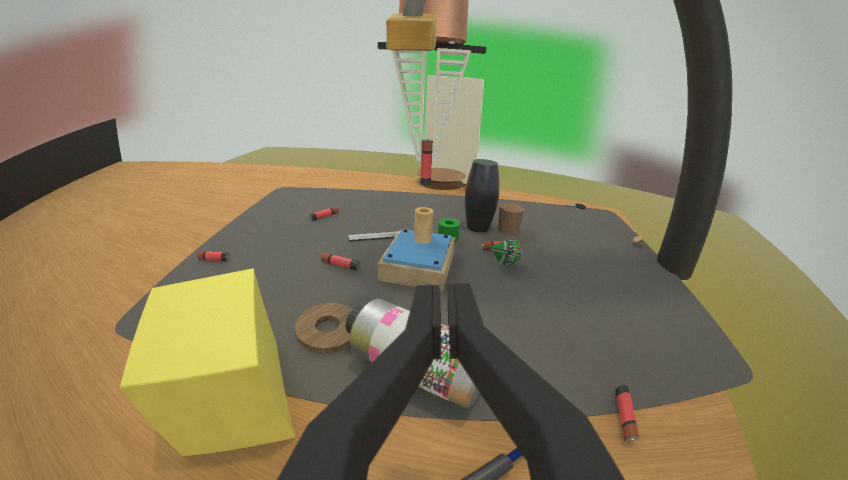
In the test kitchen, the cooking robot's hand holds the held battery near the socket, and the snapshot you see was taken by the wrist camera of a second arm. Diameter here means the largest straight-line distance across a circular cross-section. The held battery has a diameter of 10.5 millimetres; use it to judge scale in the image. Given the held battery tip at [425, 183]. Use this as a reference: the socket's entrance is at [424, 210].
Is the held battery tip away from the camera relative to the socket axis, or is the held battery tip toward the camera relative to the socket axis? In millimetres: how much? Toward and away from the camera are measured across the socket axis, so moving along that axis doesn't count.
Hard to tell from this view: probably between 7.0 mm toward and 5.0 mm away. A closer look or another angle would help.
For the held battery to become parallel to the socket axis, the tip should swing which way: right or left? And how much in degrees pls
0°
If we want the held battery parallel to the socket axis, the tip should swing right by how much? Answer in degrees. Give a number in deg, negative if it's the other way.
0
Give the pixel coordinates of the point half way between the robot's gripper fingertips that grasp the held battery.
[426, 161]
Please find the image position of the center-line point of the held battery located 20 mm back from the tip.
[426, 164]
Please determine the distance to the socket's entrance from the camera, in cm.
32.6 cm
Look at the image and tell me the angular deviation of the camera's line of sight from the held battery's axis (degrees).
72°
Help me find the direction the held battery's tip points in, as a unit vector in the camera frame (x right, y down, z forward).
[-0.04, 0.89, 0.46]
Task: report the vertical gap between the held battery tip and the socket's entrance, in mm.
28.3 mm
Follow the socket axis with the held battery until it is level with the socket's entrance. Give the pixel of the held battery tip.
[424, 210]
